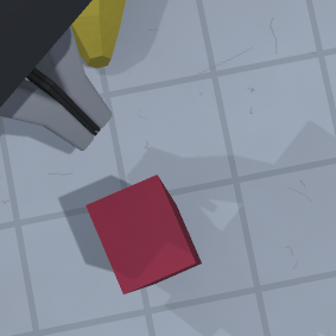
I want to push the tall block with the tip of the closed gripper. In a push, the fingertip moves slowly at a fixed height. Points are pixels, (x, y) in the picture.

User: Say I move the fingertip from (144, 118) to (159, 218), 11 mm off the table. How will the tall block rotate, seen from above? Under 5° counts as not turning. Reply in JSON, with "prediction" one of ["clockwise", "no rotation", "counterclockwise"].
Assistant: {"prediction": "no rotation"}
